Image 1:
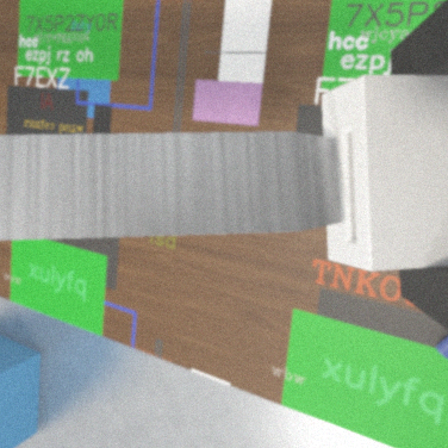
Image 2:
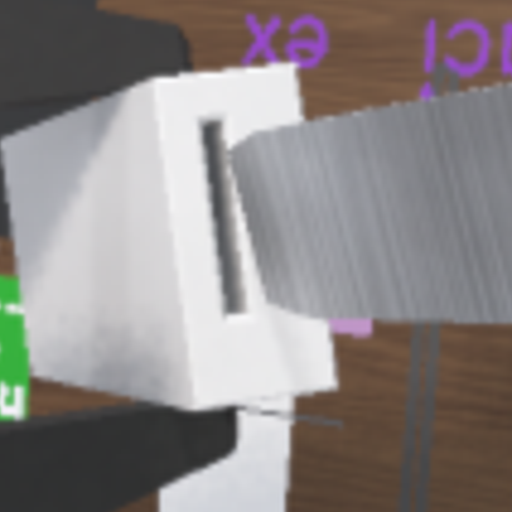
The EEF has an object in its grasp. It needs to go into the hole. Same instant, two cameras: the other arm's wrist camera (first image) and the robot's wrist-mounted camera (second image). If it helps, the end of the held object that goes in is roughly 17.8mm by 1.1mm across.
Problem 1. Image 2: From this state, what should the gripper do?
Tilt the object's rear end 6 degrees closer to the camera, pivoting on its tip. Turn it 8 degrees clockwise, as seen from its rear end. Shift the object 0.9 mm up in the image and 1.8 mm closer to the camera. Then guide it straight in.
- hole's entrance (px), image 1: x=349, y=185
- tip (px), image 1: x=338, y=180
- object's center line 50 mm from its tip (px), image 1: x=52, y=186
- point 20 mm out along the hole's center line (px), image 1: x=238, y=189
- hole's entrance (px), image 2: x=226, y=218
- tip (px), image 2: x=249, y=225
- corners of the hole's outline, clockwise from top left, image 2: x=202, y=122, x=225, y=119, x=250, y=313, x=228, y=317
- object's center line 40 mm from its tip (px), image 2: x=454, y=210
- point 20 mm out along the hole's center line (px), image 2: x=294, y=210
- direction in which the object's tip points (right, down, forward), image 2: [-0.40, 0.01, 0.92]
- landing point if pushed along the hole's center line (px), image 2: x=245, y=226
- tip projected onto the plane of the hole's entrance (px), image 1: x=343, y=180
